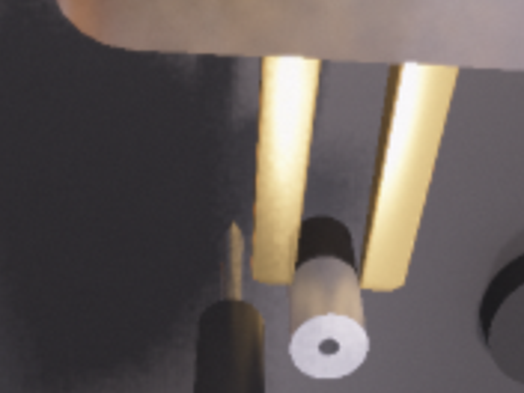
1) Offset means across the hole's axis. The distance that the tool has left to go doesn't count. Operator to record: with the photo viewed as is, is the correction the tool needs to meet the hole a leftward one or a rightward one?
Rightward
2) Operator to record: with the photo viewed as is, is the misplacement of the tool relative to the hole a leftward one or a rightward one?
Leftward
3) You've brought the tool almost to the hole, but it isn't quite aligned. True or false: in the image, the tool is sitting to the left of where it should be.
True
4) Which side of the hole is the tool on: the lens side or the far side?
the lens side
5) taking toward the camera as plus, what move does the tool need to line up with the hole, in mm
-23.8 mm
